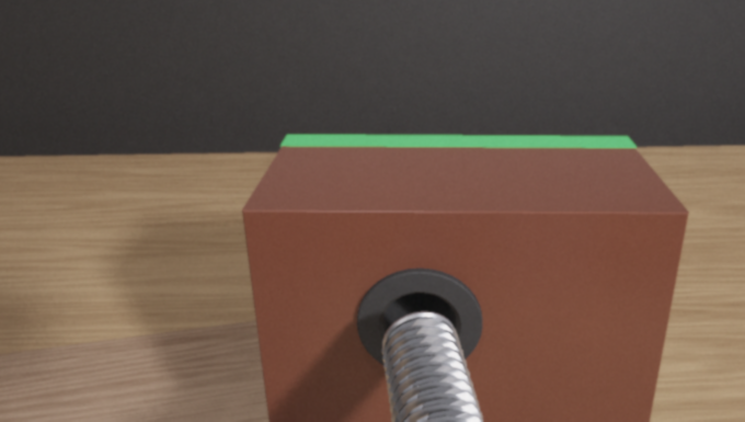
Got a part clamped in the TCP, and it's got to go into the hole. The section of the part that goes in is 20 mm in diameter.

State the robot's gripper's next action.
Swing the part's rear end 10 degrees to the left and 3 degrees toward the viewer, pivoting on its tip. Move the part 0.57 cm away from the viewer. Then slide it straight in.
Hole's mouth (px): (419, 326)
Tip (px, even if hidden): (419, 340)
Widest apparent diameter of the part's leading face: 70 px
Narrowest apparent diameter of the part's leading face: 53 px
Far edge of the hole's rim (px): (418, 355)
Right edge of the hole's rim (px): (456, 327)
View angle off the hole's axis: 38 degrees
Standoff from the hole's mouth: 1.30 cm
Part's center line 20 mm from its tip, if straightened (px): (417, 397)
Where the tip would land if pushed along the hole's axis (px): (420, 309)
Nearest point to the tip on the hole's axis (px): (418, 357)
